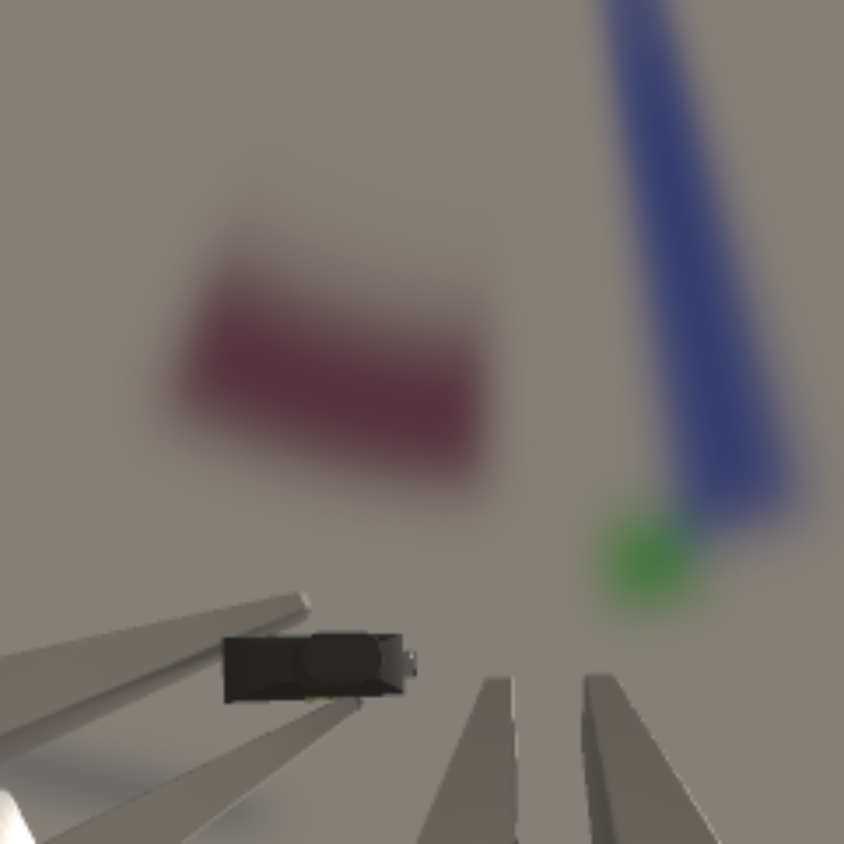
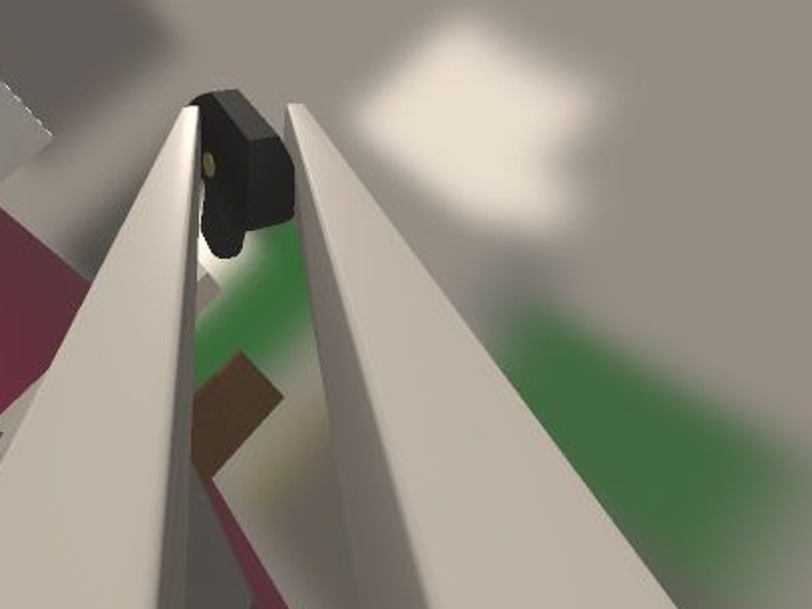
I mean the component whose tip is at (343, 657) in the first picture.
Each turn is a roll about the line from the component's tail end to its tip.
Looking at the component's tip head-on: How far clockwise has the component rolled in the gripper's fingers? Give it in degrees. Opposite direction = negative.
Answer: 24

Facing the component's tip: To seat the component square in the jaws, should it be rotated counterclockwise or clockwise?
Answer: counterclockwise

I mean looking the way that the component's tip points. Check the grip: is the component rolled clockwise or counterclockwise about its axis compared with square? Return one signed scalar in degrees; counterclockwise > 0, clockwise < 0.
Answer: 24

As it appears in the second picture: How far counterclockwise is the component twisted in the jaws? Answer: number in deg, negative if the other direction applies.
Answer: 24
